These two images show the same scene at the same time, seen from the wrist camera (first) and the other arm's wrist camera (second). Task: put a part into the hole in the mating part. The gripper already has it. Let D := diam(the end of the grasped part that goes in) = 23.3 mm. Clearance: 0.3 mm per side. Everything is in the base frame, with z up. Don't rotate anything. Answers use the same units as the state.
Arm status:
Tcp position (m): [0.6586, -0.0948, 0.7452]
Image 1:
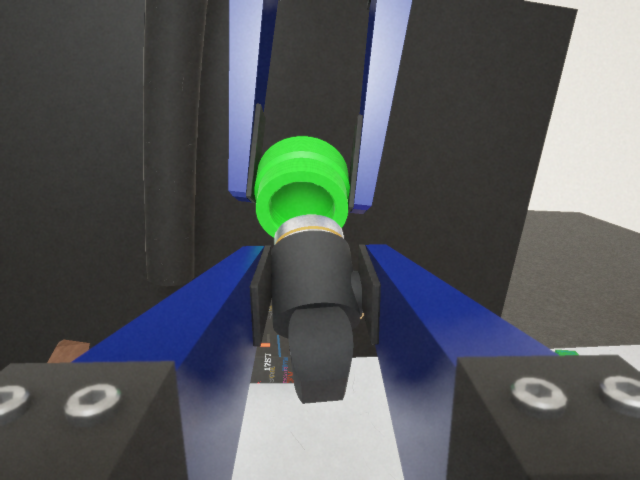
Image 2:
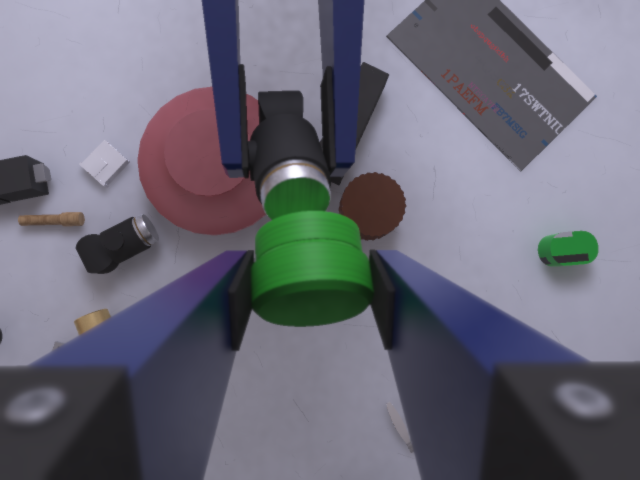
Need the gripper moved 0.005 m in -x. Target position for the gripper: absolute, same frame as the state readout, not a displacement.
[0.6536, -0.0948, 0.7452]
